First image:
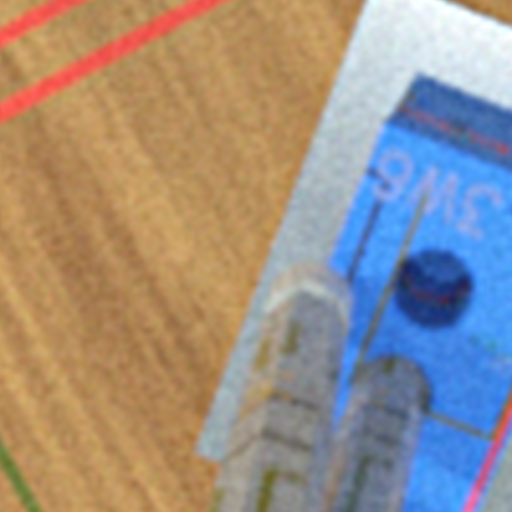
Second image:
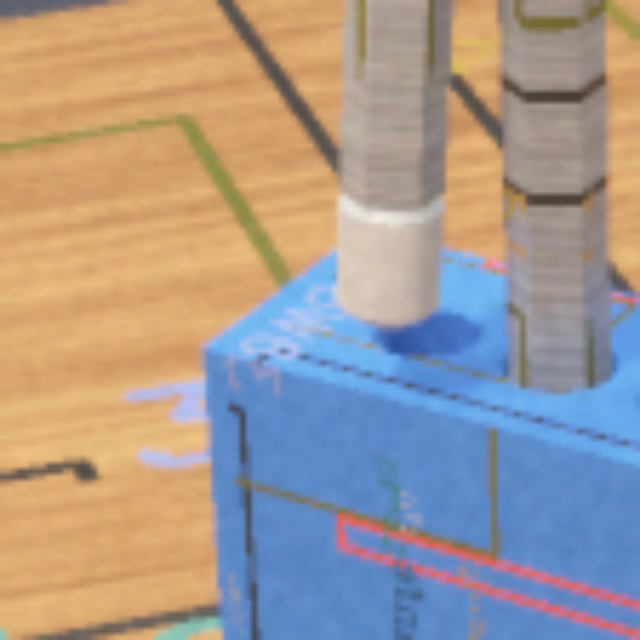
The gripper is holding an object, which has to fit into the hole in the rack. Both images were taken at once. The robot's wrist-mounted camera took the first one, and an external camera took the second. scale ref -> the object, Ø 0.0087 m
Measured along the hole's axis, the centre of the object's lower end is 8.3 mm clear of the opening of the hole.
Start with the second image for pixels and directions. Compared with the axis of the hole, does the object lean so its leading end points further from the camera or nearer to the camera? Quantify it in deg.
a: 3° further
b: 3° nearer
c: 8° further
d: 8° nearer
b

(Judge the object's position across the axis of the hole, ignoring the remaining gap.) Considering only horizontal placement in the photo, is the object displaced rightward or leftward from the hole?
It's displaced leftward.

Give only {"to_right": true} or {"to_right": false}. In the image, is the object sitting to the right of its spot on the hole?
{"to_right": false}

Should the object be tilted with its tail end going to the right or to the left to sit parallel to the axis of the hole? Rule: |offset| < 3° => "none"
left

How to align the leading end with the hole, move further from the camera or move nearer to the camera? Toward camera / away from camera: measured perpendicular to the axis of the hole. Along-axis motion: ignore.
further

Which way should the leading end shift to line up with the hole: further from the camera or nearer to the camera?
further
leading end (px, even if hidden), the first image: [312, 297]
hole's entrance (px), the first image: [433, 290]
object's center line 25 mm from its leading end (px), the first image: [295, 375]
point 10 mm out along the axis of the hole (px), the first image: [427, 311]
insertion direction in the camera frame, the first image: [0.07, -0.18, 0.98]
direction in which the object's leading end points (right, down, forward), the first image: [0.00, -0.24, 0.97]
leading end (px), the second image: [387, 311]
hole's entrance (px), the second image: [426, 330]
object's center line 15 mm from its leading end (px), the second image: [393, 143]
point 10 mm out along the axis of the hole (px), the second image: [422, 226]
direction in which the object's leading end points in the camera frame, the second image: [0.00, 0.92, 0.40]
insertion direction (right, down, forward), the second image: [0.07, 0.89, 0.44]
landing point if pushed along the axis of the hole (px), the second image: [391, 398]
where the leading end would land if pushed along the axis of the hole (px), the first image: [321, 280]

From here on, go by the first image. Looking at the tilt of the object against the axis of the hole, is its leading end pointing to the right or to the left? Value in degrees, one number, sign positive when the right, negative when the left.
-4
